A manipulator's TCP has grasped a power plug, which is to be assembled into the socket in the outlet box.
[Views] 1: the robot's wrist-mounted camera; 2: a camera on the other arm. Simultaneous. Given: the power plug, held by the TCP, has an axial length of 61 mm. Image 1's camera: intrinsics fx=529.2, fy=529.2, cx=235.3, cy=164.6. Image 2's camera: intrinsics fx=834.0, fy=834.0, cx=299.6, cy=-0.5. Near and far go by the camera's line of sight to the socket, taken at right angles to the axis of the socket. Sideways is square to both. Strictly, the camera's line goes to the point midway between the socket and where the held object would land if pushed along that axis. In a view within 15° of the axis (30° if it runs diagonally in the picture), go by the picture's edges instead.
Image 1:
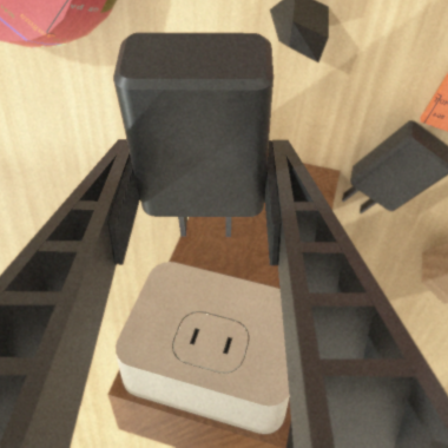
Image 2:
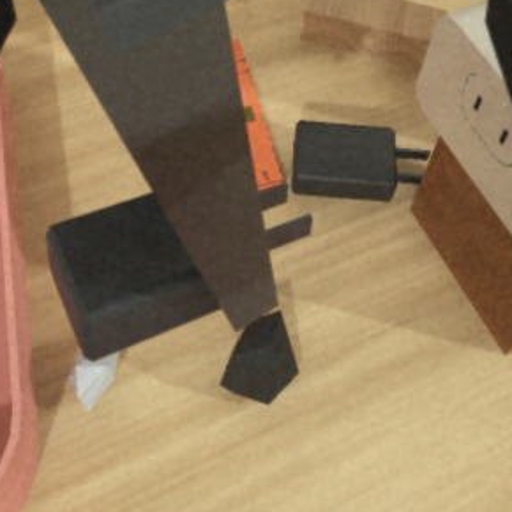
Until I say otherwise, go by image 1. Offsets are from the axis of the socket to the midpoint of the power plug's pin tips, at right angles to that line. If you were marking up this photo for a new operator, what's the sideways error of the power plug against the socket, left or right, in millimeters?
Left, 1 mm

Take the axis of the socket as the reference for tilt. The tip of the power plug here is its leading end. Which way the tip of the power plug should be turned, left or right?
It should be turned to the left.

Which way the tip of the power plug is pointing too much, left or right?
It points too much to the right.

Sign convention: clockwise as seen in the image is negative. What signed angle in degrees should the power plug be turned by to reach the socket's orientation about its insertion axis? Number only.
-15.6

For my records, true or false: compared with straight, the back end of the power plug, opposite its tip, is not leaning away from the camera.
True

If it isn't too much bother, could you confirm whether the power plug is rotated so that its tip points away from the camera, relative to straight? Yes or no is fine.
Yes

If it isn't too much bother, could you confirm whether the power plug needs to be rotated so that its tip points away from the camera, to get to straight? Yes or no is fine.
No
